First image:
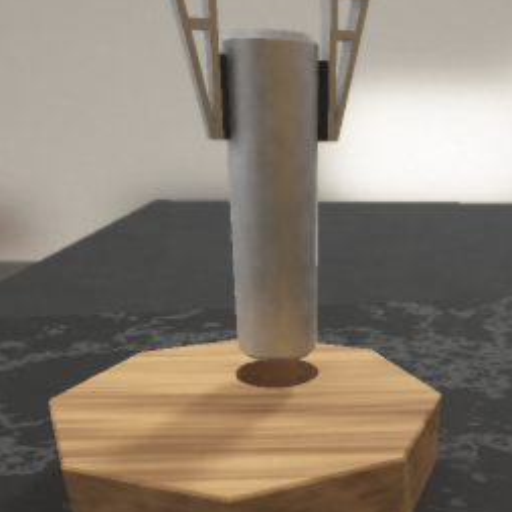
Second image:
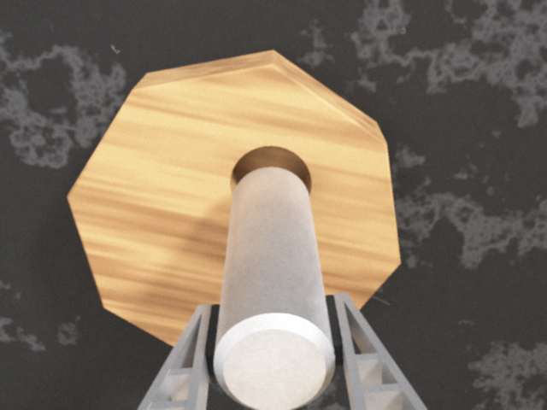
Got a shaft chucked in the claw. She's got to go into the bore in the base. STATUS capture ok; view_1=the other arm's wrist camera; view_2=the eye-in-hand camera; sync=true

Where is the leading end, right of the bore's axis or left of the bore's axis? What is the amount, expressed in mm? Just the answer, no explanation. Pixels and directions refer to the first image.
Right, 0.5 mm

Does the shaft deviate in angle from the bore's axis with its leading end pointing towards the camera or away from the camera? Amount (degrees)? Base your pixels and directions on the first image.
0°

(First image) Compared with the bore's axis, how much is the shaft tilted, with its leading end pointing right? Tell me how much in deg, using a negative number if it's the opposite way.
-1

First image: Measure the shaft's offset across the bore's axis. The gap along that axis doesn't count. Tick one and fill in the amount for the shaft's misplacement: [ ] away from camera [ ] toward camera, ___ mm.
Toward camera, 2.2 mm
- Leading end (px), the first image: [277, 351]
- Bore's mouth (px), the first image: [277, 372]
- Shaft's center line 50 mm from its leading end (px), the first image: [273, 171]
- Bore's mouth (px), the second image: [270, 184]
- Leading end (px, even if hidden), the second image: [270, 200]
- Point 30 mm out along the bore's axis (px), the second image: [269, 225]
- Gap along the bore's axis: 7.6 mm
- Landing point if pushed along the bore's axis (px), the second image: [271, 191]
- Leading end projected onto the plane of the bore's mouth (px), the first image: [278, 374]
